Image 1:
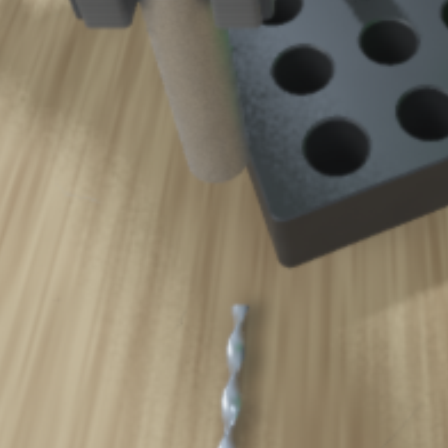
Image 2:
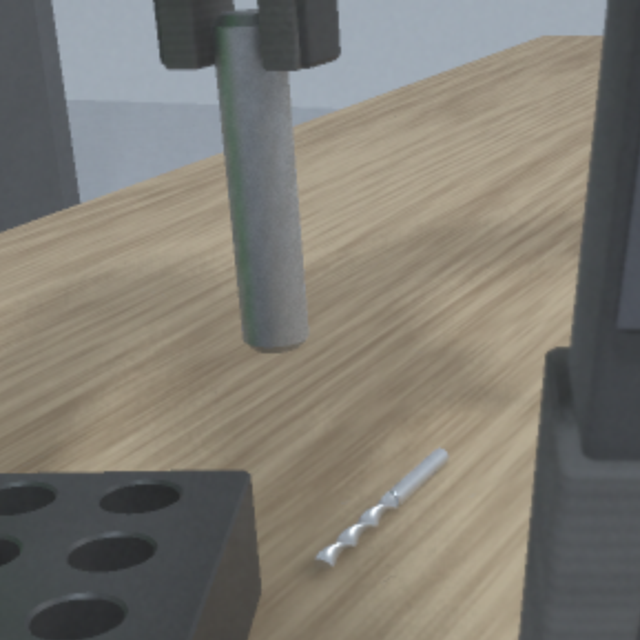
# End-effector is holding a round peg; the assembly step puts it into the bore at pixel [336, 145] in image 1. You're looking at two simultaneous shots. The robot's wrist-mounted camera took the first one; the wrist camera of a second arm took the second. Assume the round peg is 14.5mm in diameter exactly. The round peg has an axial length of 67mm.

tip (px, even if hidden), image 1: (220, 159)
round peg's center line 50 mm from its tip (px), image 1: (187, 22)
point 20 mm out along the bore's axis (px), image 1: (334, 105)
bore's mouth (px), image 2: (139, 496)
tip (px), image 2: (276, 346)
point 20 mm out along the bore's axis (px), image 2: (127, 411)
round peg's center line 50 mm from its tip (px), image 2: (255, 105)
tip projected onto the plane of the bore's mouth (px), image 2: (287, 476)
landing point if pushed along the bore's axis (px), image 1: (235, 219)

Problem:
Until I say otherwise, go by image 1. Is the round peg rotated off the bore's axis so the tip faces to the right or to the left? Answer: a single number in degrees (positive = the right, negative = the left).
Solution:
-1

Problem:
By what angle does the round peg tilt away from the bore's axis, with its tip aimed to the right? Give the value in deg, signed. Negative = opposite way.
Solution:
-1

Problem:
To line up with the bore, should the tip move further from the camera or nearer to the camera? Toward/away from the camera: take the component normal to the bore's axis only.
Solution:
further

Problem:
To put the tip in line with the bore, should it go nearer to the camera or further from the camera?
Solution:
further
